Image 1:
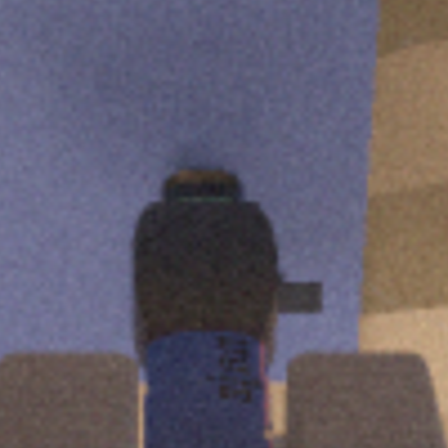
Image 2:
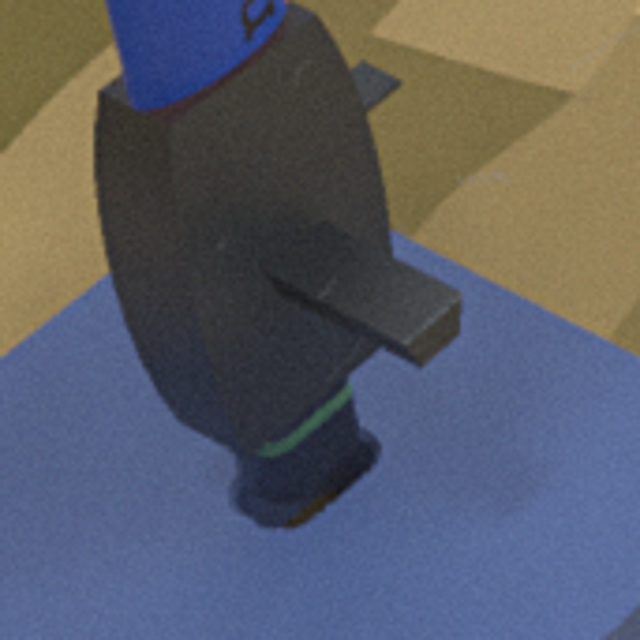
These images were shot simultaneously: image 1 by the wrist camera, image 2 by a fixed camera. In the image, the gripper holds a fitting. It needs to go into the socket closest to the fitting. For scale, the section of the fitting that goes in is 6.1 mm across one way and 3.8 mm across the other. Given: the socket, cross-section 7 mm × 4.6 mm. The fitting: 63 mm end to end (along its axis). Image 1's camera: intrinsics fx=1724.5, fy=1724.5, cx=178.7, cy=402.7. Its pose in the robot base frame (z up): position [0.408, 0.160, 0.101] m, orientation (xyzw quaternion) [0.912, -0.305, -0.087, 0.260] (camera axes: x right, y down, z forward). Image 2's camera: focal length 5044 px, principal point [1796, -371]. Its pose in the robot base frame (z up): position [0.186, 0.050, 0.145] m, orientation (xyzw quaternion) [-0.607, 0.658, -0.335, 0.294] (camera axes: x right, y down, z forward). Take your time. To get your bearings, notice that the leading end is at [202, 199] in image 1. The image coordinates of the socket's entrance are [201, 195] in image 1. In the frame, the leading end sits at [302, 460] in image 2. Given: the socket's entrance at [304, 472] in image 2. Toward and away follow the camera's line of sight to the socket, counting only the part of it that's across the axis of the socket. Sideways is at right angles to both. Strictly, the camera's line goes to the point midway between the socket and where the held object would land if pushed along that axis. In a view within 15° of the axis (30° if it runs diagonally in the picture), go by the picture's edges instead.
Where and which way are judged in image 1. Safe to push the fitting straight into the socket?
Yes. It's lined up and straight, so guide it straight in.
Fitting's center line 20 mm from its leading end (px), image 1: [204, 304]
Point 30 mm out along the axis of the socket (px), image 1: [206, 360]
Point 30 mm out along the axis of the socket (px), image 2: [202, 26]
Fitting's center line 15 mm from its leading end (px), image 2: [252, 244]
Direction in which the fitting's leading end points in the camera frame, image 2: [-0.02, 0.80, 0.60]
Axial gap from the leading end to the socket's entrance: 0.9 mm
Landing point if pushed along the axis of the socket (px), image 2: [304, 472]
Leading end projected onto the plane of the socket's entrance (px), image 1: [201, 195]
